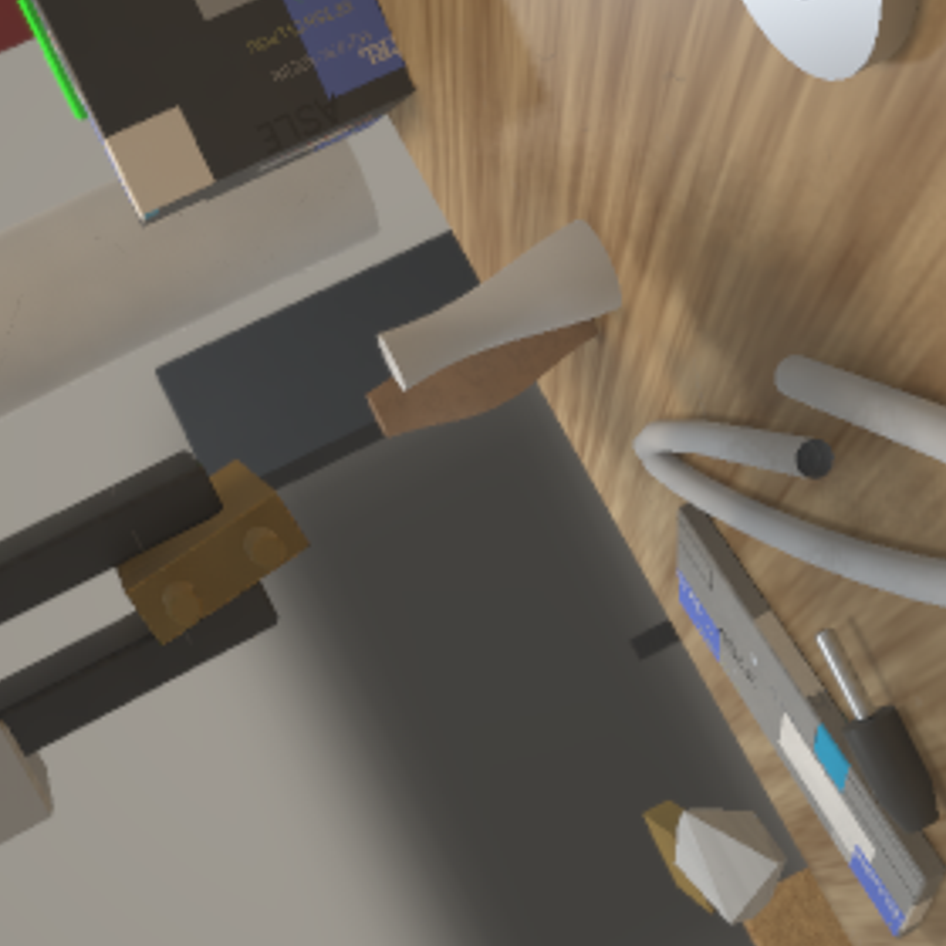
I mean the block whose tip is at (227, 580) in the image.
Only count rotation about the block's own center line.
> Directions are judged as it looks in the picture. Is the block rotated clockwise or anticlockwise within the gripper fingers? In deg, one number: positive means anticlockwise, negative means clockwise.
7
